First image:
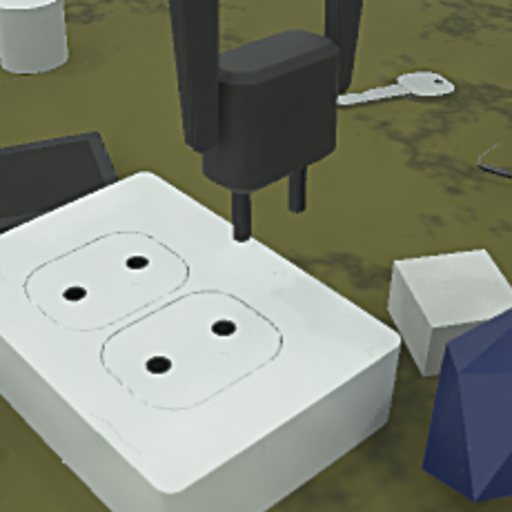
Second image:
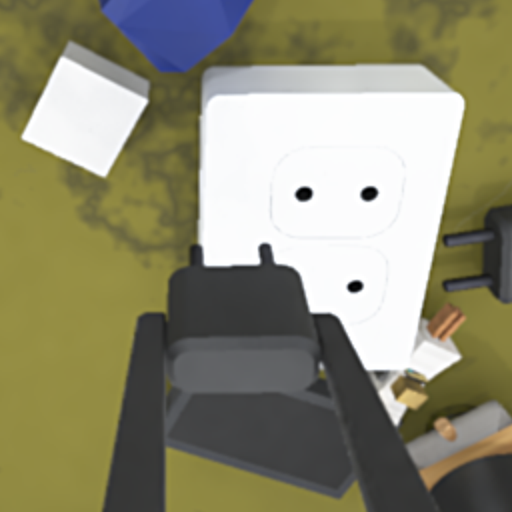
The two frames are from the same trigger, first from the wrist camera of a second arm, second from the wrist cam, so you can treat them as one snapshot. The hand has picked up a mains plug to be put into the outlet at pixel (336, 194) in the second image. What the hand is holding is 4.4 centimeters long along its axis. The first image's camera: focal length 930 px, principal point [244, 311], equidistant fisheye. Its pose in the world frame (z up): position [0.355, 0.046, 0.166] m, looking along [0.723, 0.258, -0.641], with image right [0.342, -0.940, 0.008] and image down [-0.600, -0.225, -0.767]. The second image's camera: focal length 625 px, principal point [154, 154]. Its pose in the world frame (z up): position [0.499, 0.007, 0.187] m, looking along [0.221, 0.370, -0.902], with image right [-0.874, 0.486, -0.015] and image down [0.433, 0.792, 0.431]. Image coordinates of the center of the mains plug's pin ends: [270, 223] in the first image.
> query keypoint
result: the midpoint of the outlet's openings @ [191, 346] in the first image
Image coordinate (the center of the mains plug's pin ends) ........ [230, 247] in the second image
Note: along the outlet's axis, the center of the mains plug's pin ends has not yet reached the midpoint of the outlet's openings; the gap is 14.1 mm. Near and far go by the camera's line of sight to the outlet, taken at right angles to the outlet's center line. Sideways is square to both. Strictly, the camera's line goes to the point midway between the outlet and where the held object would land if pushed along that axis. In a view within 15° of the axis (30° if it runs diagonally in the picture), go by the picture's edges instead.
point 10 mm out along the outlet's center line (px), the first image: [190, 312]
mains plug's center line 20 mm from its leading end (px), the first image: [270, 149]
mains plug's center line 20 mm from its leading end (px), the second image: [235, 296]
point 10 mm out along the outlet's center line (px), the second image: [345, 211]
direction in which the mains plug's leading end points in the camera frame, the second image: [0.04, -0.48, 0.88]
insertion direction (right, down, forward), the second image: [0.02, -0.43, 0.90]
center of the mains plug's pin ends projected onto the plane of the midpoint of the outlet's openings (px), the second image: [225, 221]
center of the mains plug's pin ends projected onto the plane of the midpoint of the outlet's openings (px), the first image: [268, 270]
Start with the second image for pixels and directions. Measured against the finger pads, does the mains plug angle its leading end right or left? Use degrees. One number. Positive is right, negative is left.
1.6
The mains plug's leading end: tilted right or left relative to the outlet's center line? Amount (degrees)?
2.6° right
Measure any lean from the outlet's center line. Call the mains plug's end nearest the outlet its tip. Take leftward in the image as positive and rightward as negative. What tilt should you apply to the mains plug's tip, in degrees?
2.6°
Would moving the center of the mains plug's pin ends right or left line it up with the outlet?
right
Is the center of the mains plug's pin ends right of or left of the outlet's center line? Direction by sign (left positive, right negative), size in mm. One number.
33.3
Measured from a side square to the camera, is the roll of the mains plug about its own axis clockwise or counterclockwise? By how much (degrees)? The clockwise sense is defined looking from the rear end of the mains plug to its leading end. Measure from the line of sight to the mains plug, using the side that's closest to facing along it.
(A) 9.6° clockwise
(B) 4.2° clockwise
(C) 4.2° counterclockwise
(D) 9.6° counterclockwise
B
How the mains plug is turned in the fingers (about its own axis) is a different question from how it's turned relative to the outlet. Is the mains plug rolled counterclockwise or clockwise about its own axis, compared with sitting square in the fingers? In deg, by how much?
3.1° counterclockwise
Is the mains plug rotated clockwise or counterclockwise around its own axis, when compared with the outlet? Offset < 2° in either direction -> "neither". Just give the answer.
counterclockwise
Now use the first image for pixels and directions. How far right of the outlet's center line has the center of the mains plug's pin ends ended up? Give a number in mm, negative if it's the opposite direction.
18.2
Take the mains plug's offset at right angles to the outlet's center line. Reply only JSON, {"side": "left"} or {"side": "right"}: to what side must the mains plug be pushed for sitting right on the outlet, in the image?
{"side": "left"}
